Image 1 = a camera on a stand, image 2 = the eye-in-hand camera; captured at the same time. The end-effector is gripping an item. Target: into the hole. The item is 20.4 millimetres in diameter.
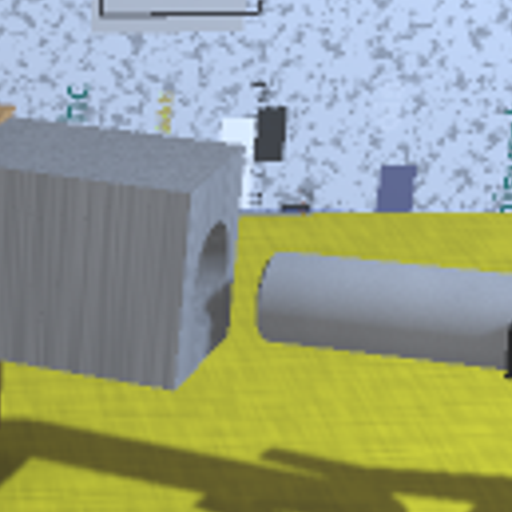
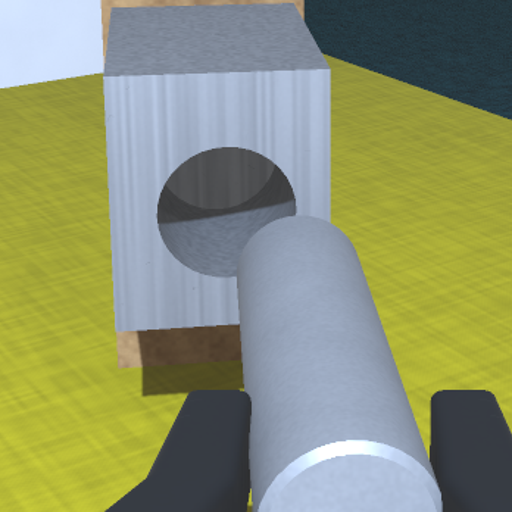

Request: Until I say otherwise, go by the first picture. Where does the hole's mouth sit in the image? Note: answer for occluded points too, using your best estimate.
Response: (211, 274)
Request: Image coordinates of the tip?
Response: (269, 296)
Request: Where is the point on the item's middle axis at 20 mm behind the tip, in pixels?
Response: (360, 305)
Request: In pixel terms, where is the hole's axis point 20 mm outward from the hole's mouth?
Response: (302, 288)
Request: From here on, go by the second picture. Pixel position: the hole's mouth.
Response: (227, 213)
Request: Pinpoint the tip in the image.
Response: (298, 272)
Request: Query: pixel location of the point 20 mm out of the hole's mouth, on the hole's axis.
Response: (235, 259)
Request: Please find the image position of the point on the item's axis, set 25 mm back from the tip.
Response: (310, 331)
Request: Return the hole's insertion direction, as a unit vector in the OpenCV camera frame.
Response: [-0.16, -0.26, 0.95]
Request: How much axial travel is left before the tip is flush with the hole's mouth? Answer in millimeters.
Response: 10.3 mm
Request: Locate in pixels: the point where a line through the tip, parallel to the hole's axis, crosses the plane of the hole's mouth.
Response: (291, 248)
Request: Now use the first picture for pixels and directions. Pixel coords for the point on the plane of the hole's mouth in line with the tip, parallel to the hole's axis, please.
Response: (224, 289)
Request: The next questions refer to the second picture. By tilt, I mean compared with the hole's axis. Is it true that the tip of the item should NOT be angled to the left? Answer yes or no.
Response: no
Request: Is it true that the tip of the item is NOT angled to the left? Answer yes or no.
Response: yes
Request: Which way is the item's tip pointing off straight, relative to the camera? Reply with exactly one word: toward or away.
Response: away
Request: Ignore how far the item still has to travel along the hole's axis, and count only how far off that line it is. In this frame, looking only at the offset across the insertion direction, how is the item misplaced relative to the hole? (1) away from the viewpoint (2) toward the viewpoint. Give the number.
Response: 1
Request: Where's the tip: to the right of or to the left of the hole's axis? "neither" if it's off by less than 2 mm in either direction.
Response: right
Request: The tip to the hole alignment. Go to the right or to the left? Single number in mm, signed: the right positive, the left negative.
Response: -9.3
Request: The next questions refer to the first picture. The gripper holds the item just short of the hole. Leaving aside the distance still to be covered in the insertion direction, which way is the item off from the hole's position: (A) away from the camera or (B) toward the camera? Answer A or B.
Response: A
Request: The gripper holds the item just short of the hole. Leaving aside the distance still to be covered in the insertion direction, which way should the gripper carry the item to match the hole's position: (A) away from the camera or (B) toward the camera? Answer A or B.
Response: B
